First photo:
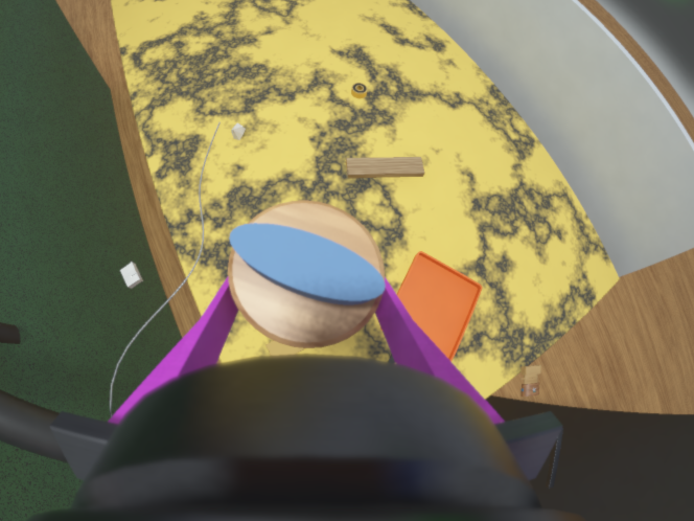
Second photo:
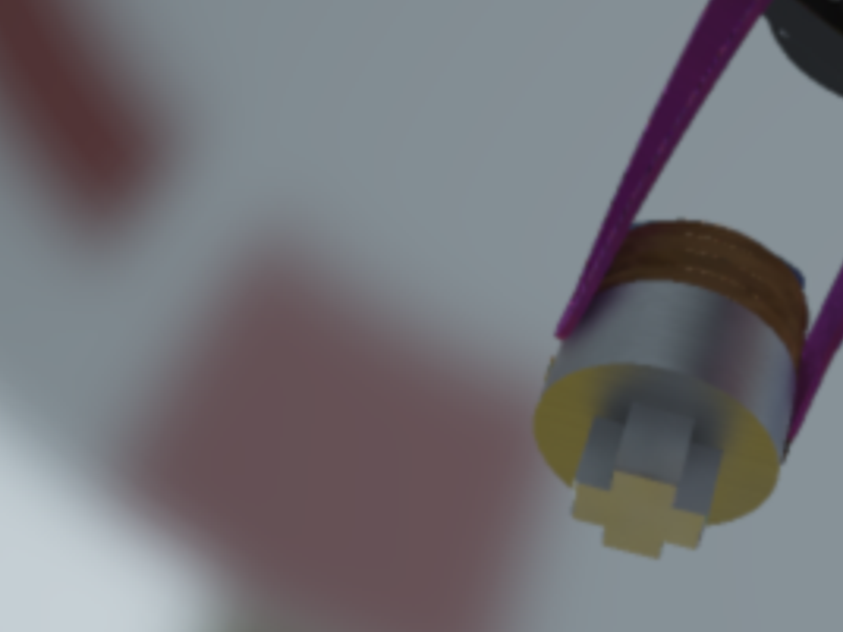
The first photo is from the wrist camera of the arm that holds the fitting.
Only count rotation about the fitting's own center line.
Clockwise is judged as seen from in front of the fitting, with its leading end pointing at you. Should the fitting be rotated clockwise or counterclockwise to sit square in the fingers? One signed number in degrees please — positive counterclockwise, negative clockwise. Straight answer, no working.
-20
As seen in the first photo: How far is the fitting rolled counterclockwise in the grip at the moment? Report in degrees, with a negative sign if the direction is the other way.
-20
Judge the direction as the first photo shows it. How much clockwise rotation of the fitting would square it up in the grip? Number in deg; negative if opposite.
-20
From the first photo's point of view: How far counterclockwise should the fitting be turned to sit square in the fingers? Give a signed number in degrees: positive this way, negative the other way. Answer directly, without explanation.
20
